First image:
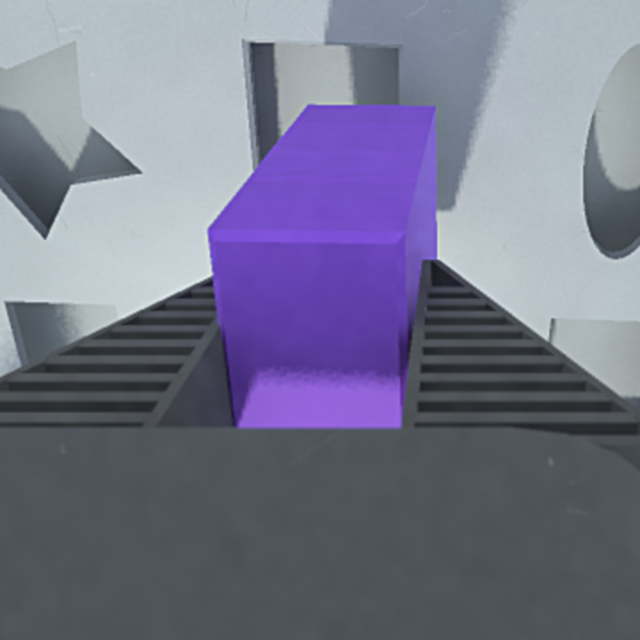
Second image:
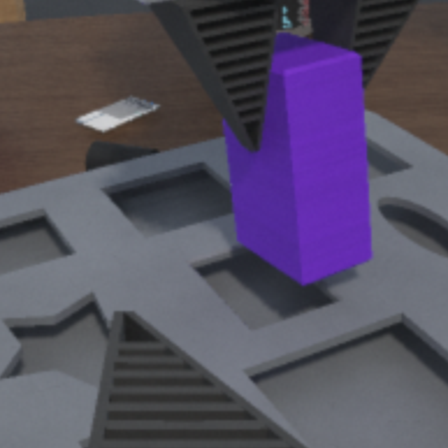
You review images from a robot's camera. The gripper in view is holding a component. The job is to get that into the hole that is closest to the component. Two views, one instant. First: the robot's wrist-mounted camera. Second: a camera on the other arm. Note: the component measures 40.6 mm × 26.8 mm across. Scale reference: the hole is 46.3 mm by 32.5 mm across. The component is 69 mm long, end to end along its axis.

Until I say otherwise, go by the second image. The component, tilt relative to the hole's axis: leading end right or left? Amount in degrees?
4° right
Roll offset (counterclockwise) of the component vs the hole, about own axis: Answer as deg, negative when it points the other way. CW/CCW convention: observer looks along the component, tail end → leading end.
2
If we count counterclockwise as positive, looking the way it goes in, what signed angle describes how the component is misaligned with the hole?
2°
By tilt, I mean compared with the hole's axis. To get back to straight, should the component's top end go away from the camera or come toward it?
Toward
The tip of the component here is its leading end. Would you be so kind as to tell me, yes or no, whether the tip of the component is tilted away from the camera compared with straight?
No
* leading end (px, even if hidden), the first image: x=375, y=194
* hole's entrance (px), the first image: x=326, y=146
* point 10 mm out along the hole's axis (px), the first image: x=319, y=164
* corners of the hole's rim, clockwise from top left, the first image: x=246, y=43, x=399, y=49, x=398, y=237, x=262, y=232
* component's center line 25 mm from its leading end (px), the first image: x=359, y=240
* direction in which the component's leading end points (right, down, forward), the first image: [0.03, -0.37, 0.93]
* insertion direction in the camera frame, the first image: [0.01, -0.47, 0.88]
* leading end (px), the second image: x=303, y=252
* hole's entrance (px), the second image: x=262, y=279
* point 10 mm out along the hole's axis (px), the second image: x=261, y=253
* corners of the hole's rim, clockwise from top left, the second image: x=189, y=261, x=270, y=236, x=340, y=298, x=252, y=328
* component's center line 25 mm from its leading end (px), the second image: x=297, y=182
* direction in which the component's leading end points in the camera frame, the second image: [0.13, 0.89, 0.45]
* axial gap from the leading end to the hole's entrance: 10 mm
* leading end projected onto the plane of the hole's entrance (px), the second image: x=302, y=278
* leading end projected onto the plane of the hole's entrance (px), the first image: x=380, y=174
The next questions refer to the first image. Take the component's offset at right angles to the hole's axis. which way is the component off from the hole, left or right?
right
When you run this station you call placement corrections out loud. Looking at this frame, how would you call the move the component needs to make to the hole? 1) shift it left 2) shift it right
1
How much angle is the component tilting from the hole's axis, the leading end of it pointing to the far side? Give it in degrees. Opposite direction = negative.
5
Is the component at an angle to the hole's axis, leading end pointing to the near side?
no
